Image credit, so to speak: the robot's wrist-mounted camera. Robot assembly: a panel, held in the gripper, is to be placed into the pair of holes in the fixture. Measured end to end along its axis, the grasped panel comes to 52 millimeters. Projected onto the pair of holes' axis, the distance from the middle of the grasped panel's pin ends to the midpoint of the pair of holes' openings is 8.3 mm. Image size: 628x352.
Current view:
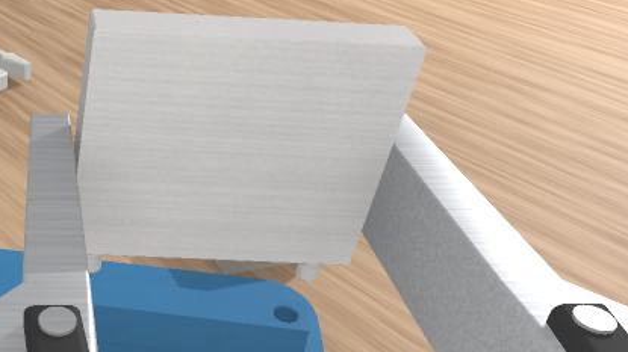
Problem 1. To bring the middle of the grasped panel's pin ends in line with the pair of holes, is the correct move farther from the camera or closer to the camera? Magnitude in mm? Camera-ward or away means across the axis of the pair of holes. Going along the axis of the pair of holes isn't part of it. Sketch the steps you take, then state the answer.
Bottom at (198, 272), pair of holes at (176, 300)
Gap along the axis ≈ 8.3 mm
Pushed straight in, it lands at (193, 304)
Its miss has a component of 0.7 px closer to the camera
Scale that way ≈ 3.33 px/mm
Offset = 0.7 / 3.33 = 0.2 mm
So: 0.2 mm farther
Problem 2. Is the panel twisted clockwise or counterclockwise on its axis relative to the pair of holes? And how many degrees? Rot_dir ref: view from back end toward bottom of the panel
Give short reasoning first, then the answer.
Across its bottom, its midline runs from (79, 267) to (315, 277)
Matched to the pair of holes, that would run from (79, 252) to (320, 292)
So it's rolled about 11° counterclockwise
So: 11° counterclockwise
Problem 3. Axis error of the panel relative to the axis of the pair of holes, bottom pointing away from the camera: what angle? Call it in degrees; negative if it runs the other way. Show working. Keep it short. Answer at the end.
Bottom at (198, 272)
50 mm back along its center line: (253, 38)
If it were straight, that would be at (233, 34)
The difference has a component of 1.6 px closer to the camera
At about 2.4 px/mm, that's 1.6 / 2.4 = 0.7 mm
Its back end leans asin(0.7 / 50) = 1° that way, so its bottom points farther from the camera
So: +1
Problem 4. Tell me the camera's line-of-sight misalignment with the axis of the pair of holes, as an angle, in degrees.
49
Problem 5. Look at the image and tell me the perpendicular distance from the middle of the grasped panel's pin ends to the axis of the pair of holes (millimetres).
3.4
